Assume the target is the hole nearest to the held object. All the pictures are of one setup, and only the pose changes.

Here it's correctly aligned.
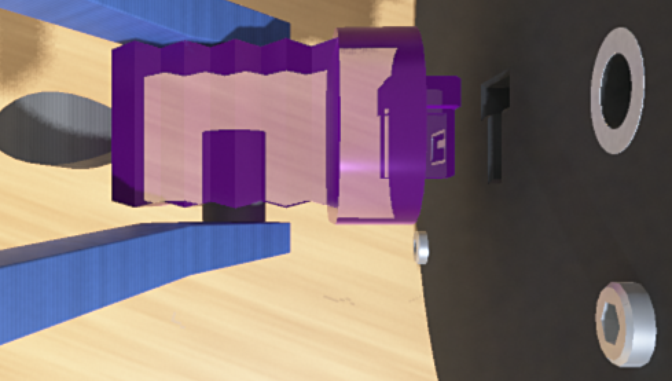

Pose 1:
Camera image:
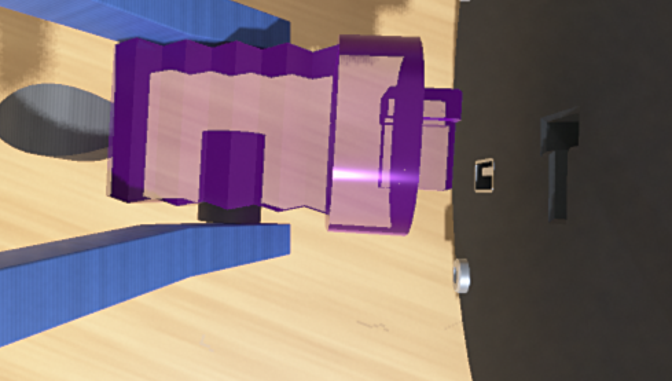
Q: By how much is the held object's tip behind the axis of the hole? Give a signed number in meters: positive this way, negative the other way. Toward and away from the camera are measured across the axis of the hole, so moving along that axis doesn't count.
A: 0.0033

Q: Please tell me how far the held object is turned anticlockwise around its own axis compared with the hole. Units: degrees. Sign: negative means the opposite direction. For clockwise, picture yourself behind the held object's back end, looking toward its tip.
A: 0

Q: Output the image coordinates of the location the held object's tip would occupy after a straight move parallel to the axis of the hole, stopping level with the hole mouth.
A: [550, 144]

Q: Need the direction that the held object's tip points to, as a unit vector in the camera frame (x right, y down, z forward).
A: [0.99, 0.06, -0.11]

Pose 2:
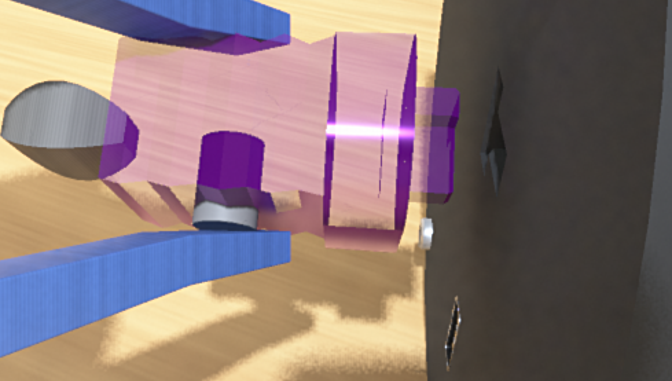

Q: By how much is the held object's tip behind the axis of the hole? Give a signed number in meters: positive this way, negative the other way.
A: 0.0011

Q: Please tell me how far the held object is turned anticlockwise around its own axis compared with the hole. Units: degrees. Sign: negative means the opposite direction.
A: -35

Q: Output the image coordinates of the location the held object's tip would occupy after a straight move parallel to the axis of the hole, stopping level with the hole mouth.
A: [492, 154]

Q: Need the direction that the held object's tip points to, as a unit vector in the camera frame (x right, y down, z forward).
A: [0.98, 0.06, -0.17]

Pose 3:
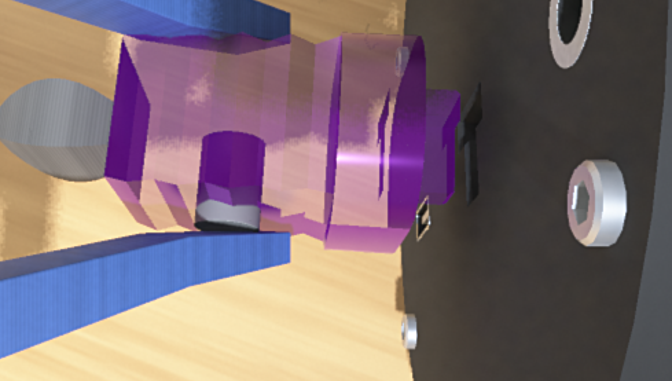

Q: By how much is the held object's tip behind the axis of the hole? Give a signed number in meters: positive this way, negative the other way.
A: -0.0019

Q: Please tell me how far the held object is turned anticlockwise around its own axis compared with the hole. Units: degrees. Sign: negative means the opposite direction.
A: 0

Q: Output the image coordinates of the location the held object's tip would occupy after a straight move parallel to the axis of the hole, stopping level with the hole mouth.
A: [473, 154]

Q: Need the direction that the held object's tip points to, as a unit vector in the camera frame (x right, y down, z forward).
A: [0.99, 0.06, -0.10]

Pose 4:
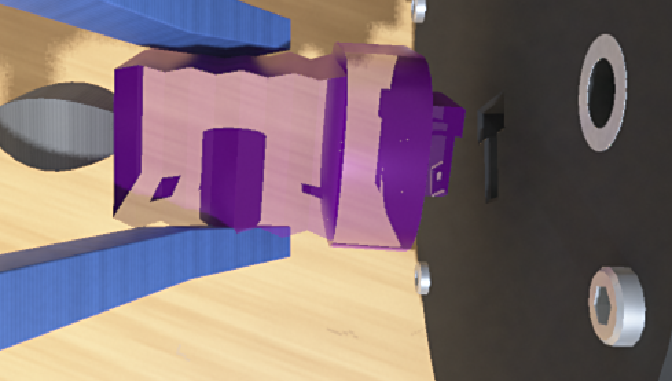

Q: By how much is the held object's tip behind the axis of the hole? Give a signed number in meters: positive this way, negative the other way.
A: -0.0044

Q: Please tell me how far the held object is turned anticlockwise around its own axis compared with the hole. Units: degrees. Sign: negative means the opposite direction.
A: -21

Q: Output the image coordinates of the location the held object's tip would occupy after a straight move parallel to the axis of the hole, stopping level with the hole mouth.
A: [499, 146]

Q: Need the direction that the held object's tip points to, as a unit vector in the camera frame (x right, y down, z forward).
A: [1.00, 0.06, -0.05]

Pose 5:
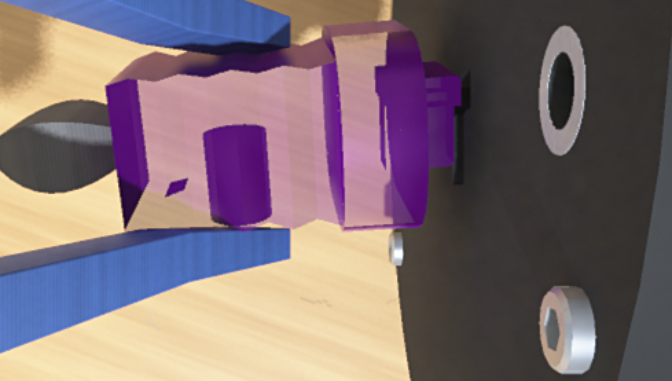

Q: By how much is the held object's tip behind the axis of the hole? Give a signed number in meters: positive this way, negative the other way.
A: 0.0023

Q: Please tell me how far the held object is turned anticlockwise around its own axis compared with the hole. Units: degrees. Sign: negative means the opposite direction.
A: -18

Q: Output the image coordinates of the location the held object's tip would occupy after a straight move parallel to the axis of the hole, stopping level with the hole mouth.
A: [454, 115]

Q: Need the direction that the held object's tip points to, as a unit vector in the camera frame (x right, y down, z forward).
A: [0.99, -0.07, -0.08]

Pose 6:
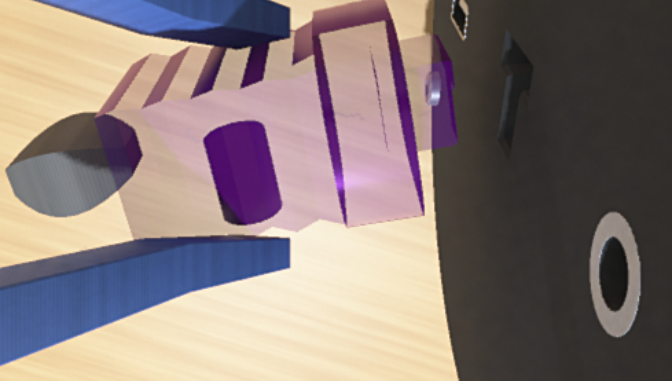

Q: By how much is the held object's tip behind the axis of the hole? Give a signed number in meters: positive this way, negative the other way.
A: 0.0014

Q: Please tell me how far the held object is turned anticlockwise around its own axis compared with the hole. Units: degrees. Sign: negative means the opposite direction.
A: 3

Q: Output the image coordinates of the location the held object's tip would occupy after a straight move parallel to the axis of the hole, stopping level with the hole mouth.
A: [508, 92]

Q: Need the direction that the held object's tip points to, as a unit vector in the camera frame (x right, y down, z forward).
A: [0.97, -0.16, -0.20]

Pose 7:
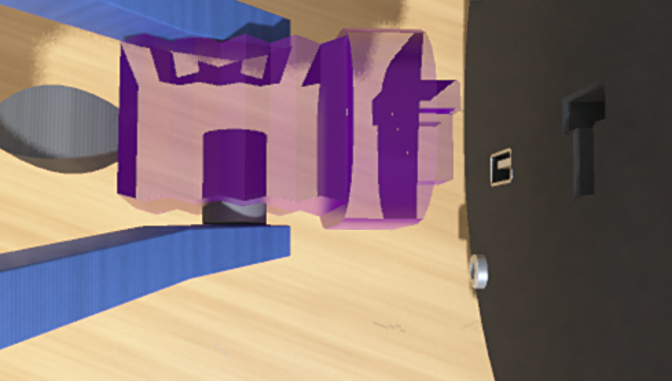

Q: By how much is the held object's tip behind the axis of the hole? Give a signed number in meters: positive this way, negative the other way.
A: 0.0056

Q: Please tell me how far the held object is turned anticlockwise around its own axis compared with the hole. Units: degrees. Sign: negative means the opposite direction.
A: 3

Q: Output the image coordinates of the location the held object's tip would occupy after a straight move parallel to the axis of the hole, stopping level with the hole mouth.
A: [567, 136]

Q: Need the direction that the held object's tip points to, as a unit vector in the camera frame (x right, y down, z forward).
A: [1.00, 0.01, 0.01]
